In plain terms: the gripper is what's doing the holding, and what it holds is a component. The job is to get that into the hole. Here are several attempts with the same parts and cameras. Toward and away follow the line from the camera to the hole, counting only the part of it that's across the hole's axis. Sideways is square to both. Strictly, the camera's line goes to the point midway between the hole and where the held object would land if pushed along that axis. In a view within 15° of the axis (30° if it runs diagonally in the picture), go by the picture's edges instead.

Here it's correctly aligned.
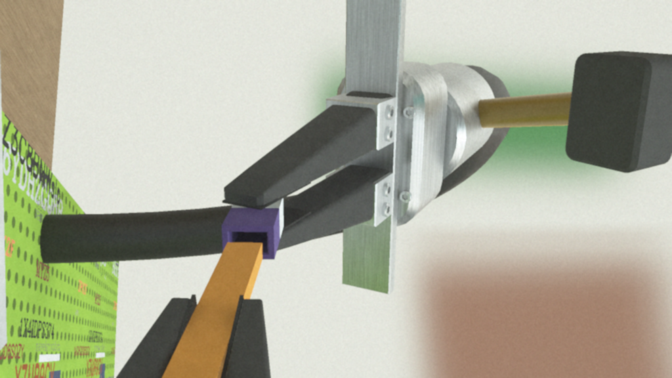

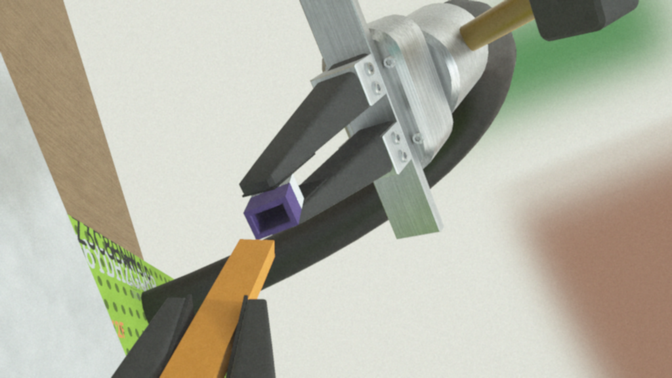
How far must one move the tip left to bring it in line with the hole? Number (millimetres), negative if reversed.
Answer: -0.8
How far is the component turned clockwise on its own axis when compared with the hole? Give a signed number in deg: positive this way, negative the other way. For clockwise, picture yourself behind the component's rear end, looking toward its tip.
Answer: 23
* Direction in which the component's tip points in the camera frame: [0.08, -0.32, 0.94]

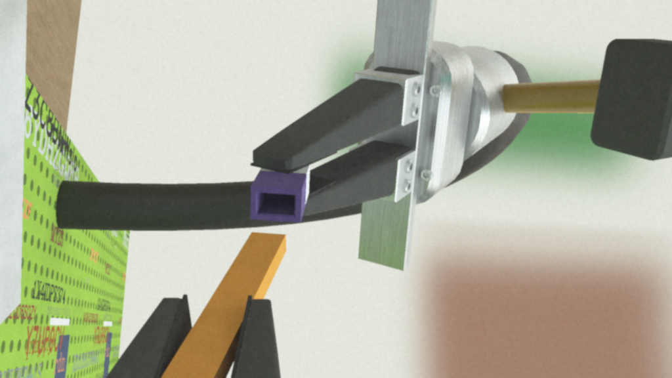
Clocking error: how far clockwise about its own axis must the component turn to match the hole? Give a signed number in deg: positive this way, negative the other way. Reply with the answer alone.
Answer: 3
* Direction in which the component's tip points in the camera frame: [0.15, -0.38, 0.91]

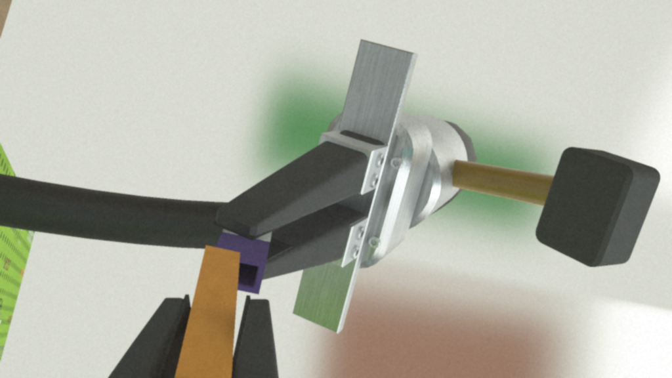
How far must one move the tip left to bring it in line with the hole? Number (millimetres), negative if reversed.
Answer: -4.9
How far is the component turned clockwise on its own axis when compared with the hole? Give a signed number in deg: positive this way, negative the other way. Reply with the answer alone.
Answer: 2
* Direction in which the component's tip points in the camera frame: [-0.13, -0.24, 0.96]
